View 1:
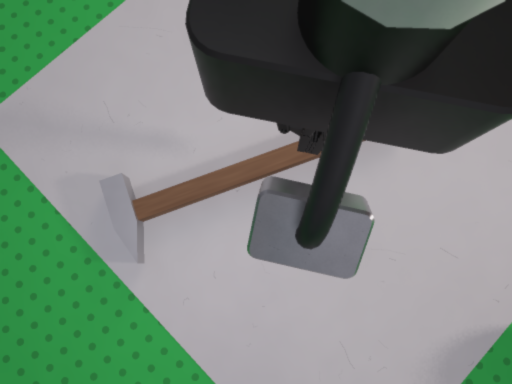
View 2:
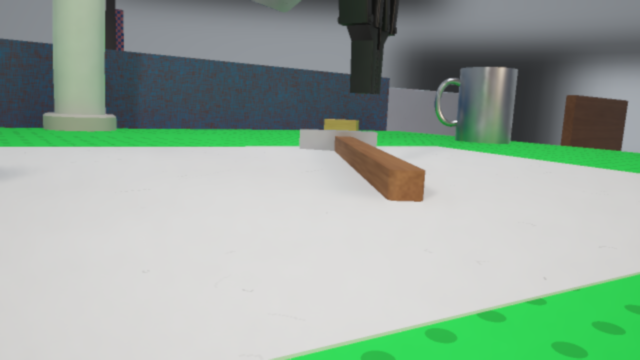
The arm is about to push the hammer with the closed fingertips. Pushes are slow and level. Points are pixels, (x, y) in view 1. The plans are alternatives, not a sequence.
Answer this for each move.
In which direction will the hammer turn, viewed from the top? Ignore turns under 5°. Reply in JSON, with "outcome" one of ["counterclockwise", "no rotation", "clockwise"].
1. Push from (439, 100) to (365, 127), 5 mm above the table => {"outcome": "no rotation"}
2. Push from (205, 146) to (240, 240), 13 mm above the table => {"outcome": "clockwise"}
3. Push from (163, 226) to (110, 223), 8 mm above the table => {"outcome": "clockwise"}
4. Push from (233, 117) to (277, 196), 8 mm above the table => {"outcome": "clockwise"}
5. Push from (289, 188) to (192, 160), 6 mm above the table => {"outcome": "counterclockwise"}
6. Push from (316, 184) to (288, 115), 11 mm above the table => {"outcome": "counterclockwise"}
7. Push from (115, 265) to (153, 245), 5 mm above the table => {"outcome": "counterclockwise"}
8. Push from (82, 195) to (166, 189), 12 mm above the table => {"outcome": "clockwise"}
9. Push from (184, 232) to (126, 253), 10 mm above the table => {"outcome": "clockwise"}
